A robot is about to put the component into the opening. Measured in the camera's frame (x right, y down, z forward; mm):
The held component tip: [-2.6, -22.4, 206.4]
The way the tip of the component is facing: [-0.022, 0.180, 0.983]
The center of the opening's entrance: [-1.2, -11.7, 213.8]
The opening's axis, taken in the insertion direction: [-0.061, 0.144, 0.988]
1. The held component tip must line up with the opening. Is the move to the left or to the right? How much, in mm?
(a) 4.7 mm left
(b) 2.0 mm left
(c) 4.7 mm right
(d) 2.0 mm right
d
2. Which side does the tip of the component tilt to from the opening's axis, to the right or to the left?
right
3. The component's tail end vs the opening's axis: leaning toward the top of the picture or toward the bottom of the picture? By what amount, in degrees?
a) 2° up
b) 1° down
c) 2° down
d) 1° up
a
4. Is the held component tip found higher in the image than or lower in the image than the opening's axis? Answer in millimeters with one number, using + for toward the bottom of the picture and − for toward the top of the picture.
-9.5
